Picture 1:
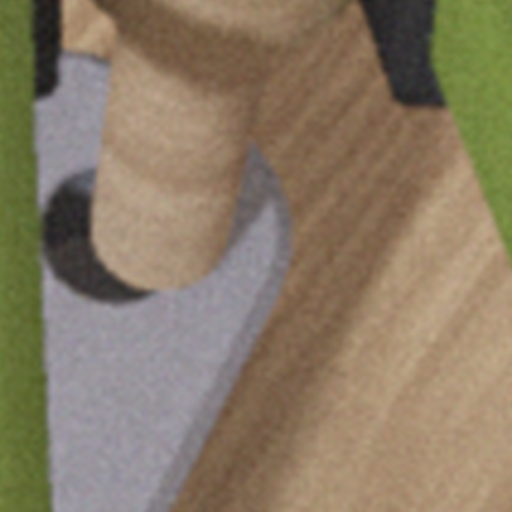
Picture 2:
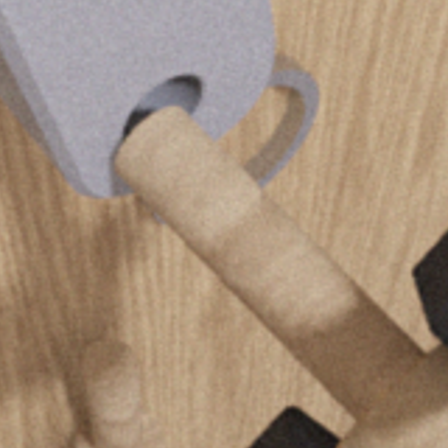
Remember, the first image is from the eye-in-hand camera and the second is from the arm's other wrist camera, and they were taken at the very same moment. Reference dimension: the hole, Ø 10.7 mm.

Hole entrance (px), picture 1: (112,231)
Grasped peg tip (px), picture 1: (159,227)
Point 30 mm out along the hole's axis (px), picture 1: (163,66)
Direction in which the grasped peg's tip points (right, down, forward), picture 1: [-0.01, 0.60, 0.80]
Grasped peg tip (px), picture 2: (150,141)
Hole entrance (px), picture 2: (165,114)
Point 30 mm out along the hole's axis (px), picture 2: (331,308)
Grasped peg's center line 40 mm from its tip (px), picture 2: (399,395)
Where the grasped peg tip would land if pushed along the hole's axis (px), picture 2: (146,137)
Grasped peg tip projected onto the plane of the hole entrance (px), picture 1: (157,231)
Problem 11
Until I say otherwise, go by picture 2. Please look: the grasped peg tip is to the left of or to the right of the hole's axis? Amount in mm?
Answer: Left, 3 mm
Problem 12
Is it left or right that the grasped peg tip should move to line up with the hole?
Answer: Right
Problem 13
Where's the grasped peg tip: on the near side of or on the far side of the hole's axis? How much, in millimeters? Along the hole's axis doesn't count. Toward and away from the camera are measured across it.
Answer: Far side, 1 mm
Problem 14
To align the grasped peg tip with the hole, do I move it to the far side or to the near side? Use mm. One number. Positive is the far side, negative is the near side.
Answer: -1
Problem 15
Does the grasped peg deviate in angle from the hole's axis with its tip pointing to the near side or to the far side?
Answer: Near side
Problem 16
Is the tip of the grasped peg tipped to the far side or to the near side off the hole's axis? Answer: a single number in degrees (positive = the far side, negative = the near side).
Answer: -6
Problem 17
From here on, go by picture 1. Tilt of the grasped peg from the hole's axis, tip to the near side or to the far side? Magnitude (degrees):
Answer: Near side, 5°
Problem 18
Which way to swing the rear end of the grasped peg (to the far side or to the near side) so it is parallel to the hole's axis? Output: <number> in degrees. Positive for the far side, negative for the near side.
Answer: -5
